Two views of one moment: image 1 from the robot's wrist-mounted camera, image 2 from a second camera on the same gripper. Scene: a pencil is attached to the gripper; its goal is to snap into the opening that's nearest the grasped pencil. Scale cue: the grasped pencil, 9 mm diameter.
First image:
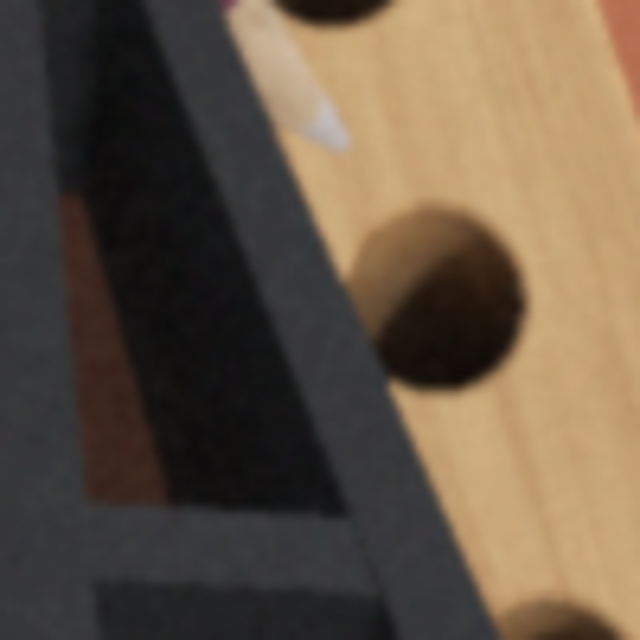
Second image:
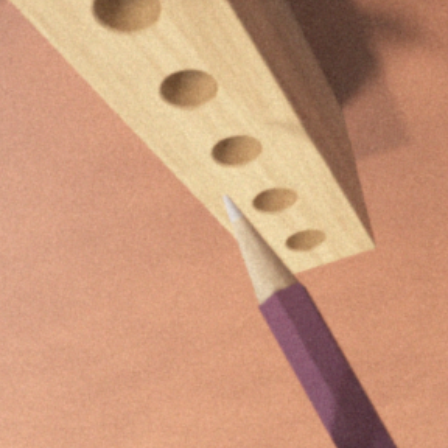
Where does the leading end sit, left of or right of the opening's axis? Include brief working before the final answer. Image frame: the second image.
Leading end at (225, 196), opening at (190, 90)
Gap along the axis ≈ 20.1 mm
Pushed straight in, it lands at (208, 100)
Its miss has a component of 16.4 px right
Scale that way ≈ 5.88 px/mm
Offset = 16.4 / 5.88 = 2.8 mm
Final answer: Right
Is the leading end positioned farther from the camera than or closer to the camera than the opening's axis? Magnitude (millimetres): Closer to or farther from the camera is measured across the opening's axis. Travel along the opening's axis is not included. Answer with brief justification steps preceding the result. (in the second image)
The second image: leading end at (225, 196), opening at (190, 90)
The first image: leading end at (341, 143), opening at (432, 298)
Let g be the gap along the axis, d the offset away from the second image's camera, and s the offset to the right in the second image
s ≈ 2.8 mm
In the second image it looks 17.4 mm out along the axis: 0.77 g + 0.64 d - 0.01 s = 17.4
In the first image it looks 8.3 mm out along the axis: 0.21 g + 0.86 d + 0.46 s = 8.3
Solving: g = 19.9 mm, d = 3.3 mm
Final answer: 3.3 mm farther
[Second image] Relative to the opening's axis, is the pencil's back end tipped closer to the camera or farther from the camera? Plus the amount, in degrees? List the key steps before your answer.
If it were straight, the pencil would be seen about 57° from end-on
It's seen about 65° from end-on
Its back end leans 65 - 57 = 8° farther from the camera, so its leading end points closer to the camera
Final answer: 8° farther
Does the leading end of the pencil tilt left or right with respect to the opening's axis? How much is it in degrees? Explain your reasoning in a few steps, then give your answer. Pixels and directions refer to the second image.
Leading end at (225, 196)
30 mm back along its center line: (311, 348)
If it were straight, that would be at (254, 359)
The difference has a component of 58.9 px right
At about 6.42 px/mm, that's 58.9 / 6.42 = 9.2 mm
Its back end leans asin(9.2 / 30) = 18° that way, so its leading end points left
Final answer: 18° left
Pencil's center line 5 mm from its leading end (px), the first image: (299, 105)
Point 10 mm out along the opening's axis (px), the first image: (414, 257)
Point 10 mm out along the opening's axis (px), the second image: (198, 137)
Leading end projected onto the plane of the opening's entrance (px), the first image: (384, 234)
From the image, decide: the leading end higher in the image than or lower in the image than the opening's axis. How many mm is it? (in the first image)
3.5 mm higher
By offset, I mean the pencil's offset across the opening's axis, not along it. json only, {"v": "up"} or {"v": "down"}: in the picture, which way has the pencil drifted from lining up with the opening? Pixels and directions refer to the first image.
{"v": "up"}
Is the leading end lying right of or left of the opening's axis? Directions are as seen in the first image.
Left
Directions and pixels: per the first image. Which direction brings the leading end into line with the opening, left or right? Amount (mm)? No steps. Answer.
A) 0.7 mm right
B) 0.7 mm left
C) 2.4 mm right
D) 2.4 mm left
C
